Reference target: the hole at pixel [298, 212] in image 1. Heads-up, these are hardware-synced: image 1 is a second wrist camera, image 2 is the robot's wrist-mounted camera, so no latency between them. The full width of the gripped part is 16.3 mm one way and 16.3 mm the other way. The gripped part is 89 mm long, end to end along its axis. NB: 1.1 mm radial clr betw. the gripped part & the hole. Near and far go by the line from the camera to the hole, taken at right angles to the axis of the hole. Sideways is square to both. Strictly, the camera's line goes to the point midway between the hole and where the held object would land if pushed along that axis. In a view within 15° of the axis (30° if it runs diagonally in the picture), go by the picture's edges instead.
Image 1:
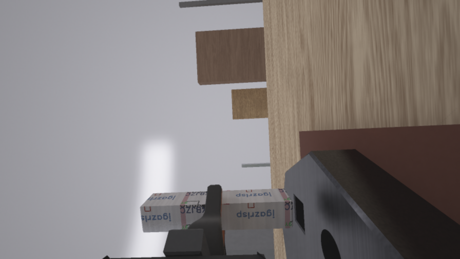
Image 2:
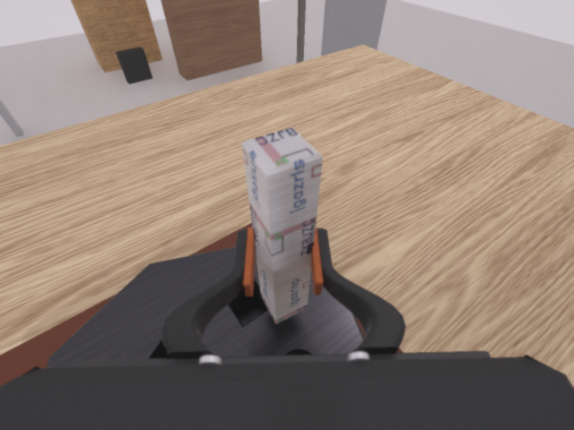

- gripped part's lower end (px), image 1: (289, 206)
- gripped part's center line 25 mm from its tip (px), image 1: (248, 208)
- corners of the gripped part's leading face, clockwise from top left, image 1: (285, 190), (292, 202), (292, 225), (285, 211)
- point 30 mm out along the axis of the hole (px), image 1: (255, 214)
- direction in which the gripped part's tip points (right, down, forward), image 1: [1.00, -0.05, -0.03]
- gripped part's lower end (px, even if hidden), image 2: (283, 302)
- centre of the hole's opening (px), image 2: (249, 300)
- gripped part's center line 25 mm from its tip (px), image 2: (283, 274)
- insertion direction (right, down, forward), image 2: [0.00, 0.68, 0.73]
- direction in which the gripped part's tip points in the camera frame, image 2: [0.00, 0.68, 0.73]
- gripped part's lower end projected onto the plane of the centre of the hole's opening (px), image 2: (283, 312)
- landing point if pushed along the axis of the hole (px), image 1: (306, 206)
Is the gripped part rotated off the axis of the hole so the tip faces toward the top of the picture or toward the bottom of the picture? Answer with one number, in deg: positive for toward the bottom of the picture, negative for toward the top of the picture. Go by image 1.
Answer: 0
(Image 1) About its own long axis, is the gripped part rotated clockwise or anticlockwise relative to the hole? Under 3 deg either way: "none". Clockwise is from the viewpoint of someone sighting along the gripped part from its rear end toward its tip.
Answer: clockwise
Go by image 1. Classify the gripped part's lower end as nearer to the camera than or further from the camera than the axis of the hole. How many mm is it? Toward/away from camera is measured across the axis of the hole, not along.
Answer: 18.8 mm nearer
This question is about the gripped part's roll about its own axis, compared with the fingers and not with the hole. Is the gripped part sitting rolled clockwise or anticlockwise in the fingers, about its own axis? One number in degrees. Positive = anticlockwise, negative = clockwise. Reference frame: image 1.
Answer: +27
